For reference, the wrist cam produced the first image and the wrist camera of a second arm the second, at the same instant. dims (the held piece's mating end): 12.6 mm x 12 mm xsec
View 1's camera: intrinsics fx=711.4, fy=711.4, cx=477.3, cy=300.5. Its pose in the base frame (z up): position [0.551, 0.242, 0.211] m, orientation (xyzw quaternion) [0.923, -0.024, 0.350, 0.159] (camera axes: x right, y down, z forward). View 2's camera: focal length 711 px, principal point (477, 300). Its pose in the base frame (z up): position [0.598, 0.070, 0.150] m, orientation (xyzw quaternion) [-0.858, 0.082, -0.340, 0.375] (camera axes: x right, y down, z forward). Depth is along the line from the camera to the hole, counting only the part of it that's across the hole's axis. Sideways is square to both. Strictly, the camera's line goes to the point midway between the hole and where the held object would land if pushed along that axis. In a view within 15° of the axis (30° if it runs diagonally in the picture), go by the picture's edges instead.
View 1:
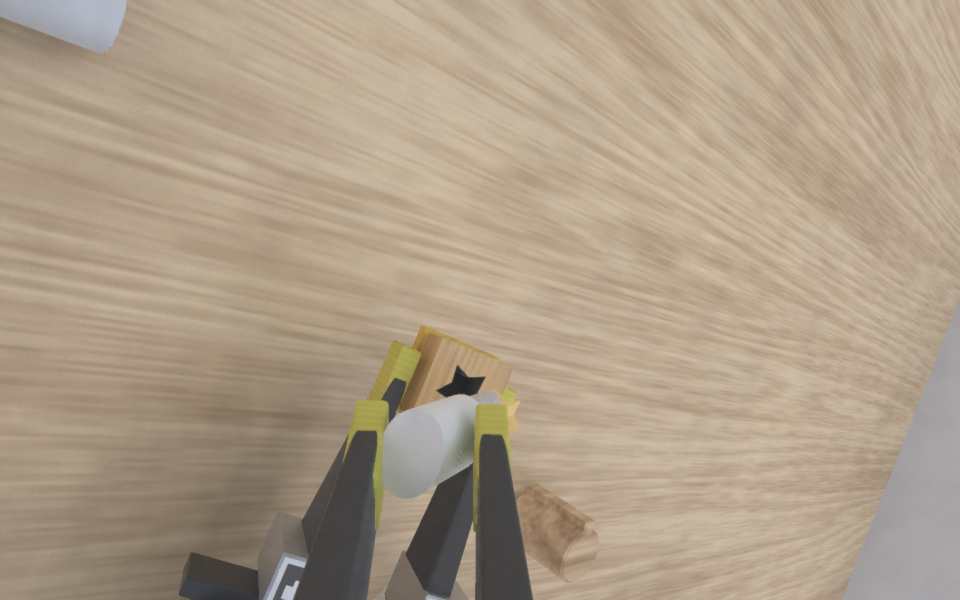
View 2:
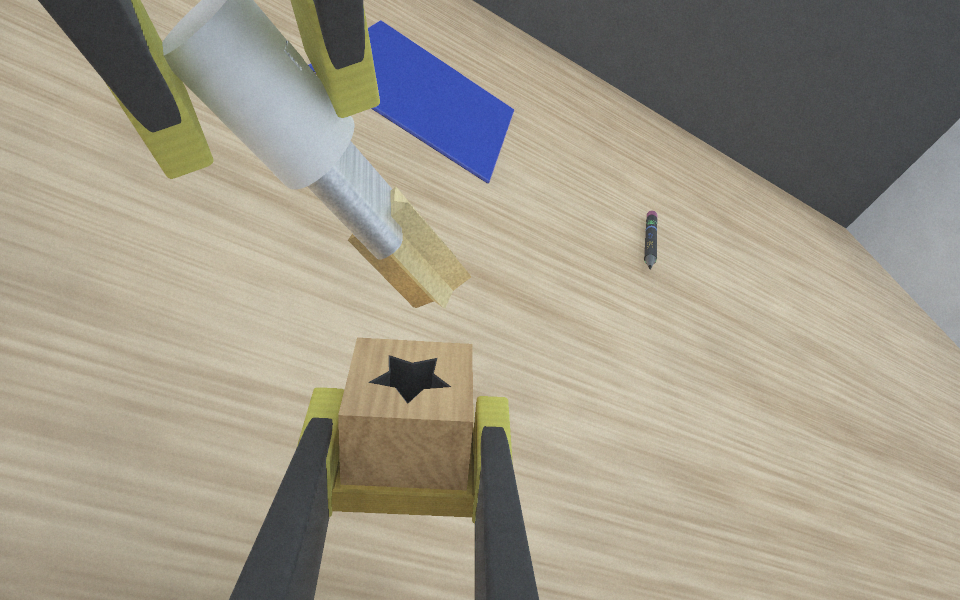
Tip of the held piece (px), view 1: (502, 412)
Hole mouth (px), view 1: (462, 391)
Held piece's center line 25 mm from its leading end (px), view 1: (470, 426)
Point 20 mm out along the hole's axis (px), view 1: (484, 403)
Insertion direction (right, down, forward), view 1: [-0.32, -0.04, 0.95]
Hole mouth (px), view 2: (410, 376)
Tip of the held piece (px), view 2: (442, 286)
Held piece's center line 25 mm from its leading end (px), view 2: (357, 192)
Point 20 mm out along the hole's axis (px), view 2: (413, 290)
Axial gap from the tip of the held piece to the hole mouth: 21 mm
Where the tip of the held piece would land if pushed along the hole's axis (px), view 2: (437, 379)
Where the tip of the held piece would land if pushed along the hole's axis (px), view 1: (477, 399)

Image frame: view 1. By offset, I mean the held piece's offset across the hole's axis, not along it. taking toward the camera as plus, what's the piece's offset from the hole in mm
-5 mm

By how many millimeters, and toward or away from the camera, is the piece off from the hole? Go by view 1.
5 mm away from the camera.

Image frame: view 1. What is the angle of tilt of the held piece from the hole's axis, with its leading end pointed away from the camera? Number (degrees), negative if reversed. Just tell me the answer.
36
